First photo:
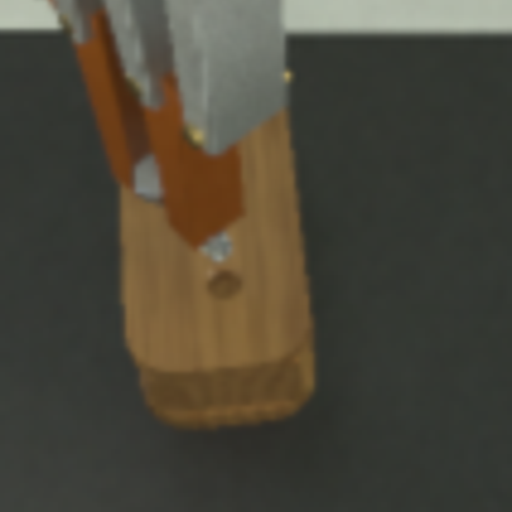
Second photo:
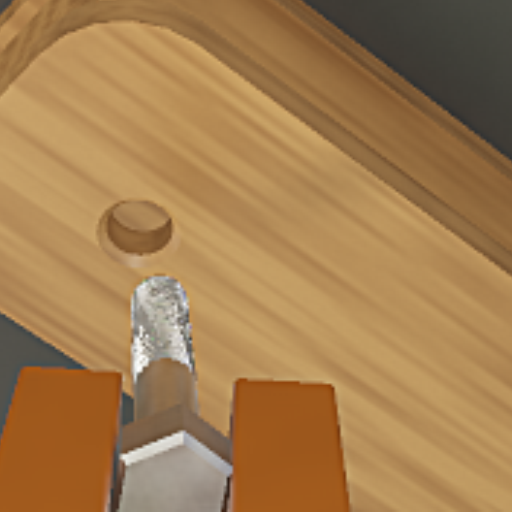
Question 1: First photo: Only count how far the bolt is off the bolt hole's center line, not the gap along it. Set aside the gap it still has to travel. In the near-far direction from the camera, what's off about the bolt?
It's too far from the camera.
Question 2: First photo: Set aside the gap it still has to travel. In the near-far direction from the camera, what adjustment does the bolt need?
Move it nearer the camera.
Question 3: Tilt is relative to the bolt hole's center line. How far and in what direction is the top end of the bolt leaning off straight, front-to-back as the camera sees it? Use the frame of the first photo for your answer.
5° toward the camera
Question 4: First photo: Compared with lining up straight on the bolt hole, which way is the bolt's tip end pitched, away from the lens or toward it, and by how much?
Away from the lens, 5°
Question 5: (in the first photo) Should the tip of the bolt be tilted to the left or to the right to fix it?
The tip should be tilted to the left.
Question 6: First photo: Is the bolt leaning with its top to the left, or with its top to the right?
Top to the left
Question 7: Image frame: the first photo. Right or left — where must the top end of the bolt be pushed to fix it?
It must be pushed to the right.
